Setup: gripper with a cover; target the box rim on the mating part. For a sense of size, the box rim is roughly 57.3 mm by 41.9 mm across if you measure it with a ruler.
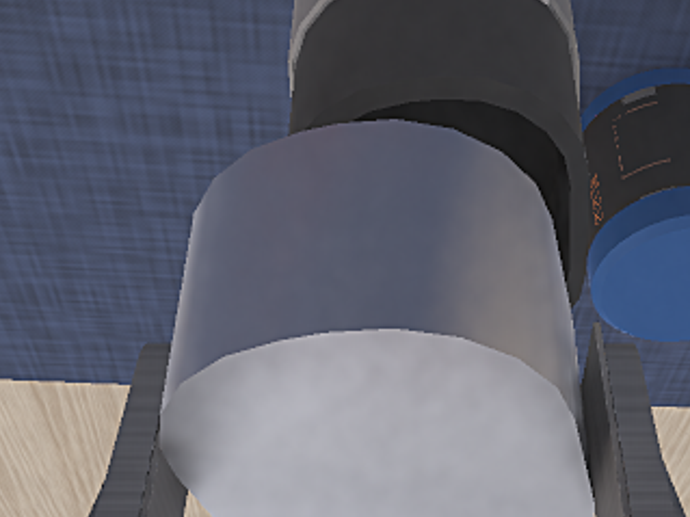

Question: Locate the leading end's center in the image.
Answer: (393, 298)

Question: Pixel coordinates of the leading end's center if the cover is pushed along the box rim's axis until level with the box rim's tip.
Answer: (393, 237)

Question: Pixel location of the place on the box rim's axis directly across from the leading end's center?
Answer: (444, 301)

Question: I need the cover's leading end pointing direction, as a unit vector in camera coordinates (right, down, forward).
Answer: [-0.01, -0.82, 0.57]

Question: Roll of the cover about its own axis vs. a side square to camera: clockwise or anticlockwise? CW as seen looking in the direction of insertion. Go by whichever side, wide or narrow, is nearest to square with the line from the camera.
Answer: anticlockwise

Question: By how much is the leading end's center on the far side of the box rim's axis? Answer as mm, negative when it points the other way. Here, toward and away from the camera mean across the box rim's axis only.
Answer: -0.7

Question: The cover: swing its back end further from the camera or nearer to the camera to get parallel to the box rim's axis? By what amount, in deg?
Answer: 0 degrees

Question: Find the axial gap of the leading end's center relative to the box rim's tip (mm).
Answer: 11.7 mm

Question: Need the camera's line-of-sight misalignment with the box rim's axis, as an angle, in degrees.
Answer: 46 degrees

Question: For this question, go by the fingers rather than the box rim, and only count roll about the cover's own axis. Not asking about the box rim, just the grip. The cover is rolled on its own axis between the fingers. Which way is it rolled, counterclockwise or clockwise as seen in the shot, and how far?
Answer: Counterclockwise, 14°

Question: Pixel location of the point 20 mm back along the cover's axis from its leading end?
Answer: (391, 418)

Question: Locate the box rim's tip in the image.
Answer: (442, 240)

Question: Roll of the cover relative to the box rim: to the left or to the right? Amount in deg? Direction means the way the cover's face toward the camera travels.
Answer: left, 8 degrees

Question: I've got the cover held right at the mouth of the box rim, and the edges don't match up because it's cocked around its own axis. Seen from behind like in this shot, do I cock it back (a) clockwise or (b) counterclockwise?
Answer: a
